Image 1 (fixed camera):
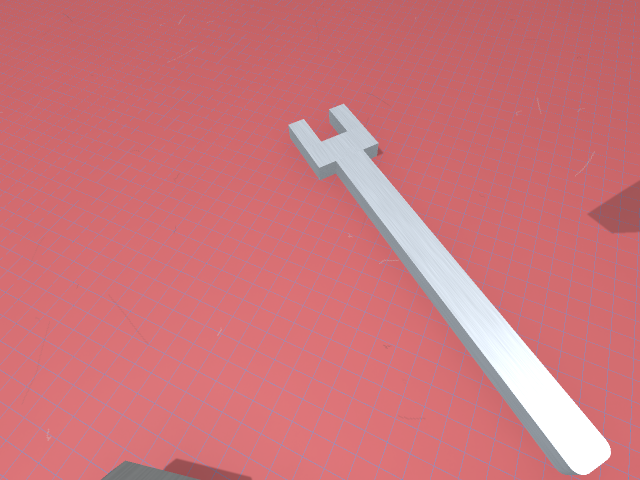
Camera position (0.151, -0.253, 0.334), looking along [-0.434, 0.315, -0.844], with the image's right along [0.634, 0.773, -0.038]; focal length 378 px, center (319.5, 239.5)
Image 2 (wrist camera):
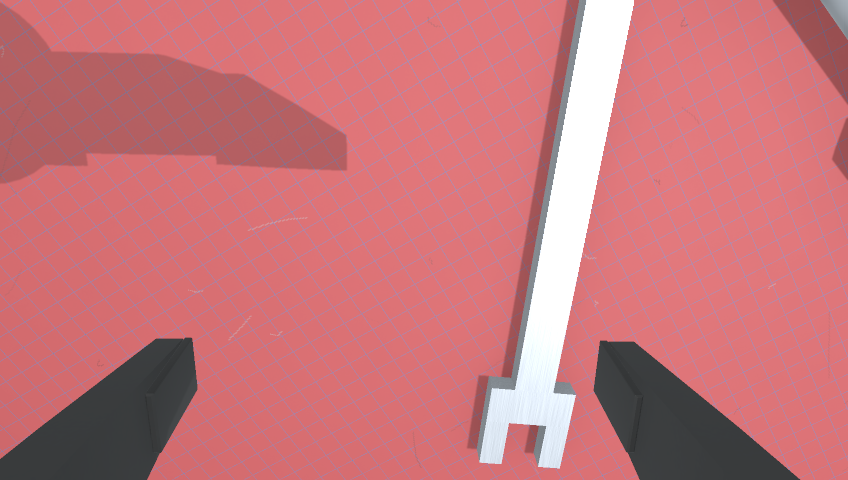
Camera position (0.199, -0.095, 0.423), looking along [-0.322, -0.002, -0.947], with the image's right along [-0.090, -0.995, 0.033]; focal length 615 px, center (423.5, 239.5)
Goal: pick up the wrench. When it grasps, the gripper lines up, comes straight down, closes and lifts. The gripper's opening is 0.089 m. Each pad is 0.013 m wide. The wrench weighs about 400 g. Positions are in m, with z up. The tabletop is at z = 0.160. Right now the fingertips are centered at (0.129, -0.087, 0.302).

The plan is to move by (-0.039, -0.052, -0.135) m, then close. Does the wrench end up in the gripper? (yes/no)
yes

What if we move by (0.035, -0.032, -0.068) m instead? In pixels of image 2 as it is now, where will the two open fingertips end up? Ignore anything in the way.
(347, 140) and (634, 146)

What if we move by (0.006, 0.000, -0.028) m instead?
(226, 286) and (565, 290)
